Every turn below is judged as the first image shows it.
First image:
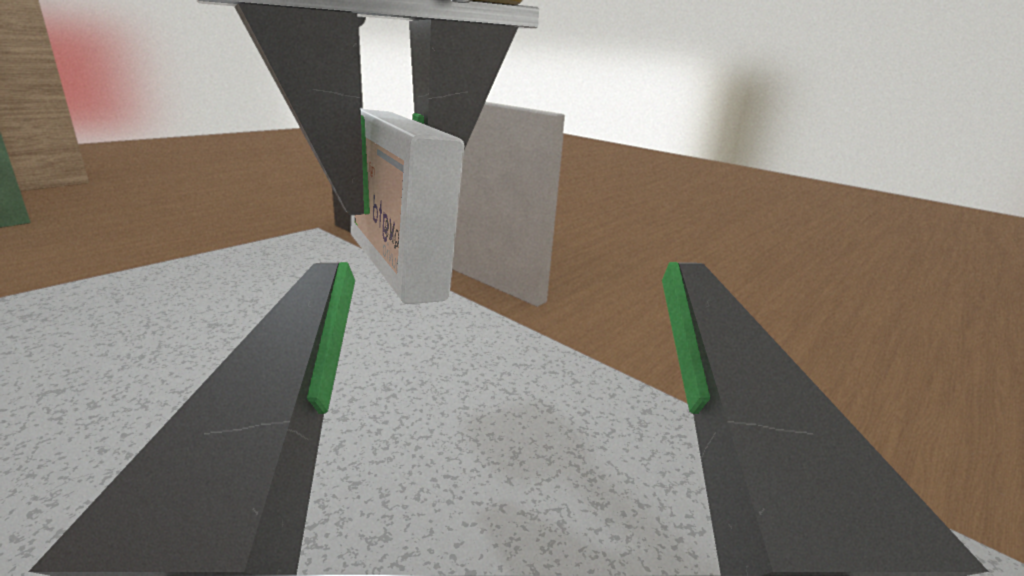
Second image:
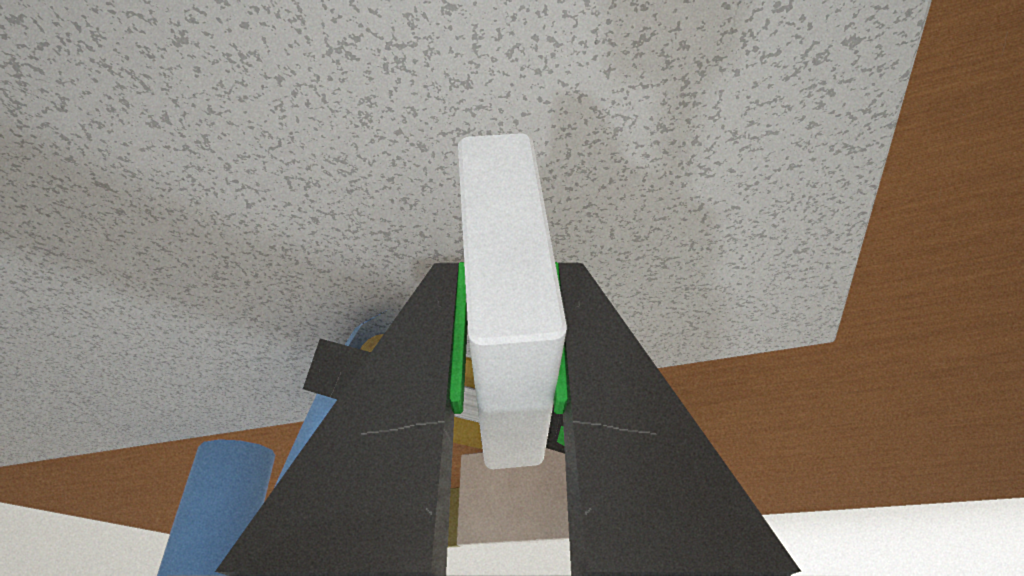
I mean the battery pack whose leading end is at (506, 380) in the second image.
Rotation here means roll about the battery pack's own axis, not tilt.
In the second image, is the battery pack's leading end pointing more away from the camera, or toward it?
away
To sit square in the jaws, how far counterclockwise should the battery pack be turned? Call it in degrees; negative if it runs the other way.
+5
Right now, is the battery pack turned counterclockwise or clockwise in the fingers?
clockwise
